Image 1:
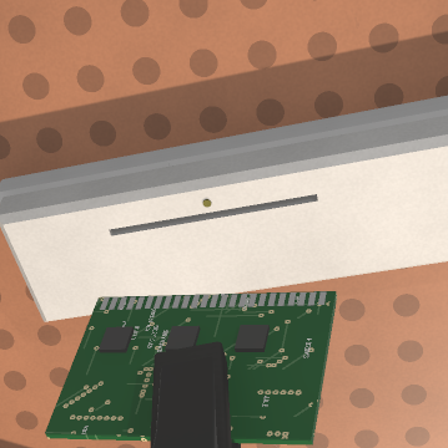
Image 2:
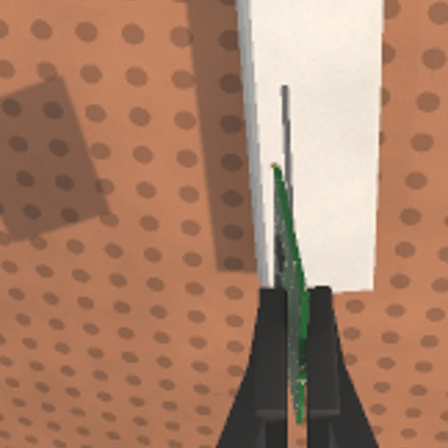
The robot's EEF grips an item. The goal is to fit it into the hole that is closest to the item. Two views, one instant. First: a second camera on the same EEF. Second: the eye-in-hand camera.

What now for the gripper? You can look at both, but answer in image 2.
Tilt the item's rear end 4° left and 9° closer to the camera, pivoting on its leading end. Move the item 4.7 mm right and 4.8 mm farther from the camera. Then slide it straight in.
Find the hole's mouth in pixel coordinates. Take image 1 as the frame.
(211, 215)
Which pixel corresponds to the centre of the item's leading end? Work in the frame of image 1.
(213, 296)
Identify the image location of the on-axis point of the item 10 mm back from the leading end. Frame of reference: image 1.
(203, 331)
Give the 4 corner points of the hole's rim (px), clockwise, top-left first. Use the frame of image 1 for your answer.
(109, 229), (315, 194), (317, 201), (112, 235)
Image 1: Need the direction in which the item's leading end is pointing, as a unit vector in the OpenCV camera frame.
[0.22, -0.71, 0.67]
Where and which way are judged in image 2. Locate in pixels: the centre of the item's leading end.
(277, 240)
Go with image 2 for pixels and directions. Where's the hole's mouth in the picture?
(288, 164)
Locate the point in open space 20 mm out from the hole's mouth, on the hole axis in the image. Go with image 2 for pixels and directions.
(293, 209)
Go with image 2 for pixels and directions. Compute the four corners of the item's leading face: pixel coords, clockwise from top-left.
(273, 166), (280, 166), (280, 301), (274, 302)
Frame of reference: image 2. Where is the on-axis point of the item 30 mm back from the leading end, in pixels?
(297, 343)
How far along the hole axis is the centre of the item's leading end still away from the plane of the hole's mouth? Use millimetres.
37.6 mm
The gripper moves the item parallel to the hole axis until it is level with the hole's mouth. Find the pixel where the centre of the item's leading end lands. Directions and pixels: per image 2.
(269, 152)
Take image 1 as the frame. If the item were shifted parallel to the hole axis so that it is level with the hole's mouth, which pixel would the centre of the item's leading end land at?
(225, 195)
